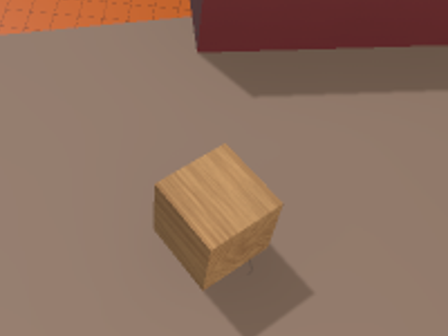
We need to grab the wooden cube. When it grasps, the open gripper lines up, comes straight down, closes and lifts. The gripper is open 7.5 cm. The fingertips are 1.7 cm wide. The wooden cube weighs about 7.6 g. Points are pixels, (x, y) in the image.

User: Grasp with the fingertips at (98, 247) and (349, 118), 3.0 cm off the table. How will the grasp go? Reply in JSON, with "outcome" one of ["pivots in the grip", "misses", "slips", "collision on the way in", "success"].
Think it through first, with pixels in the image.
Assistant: Way in: clear.
Between the pads: nothing. They close 0.7 cm short of it.
Answer: {"outcome": "misses"}
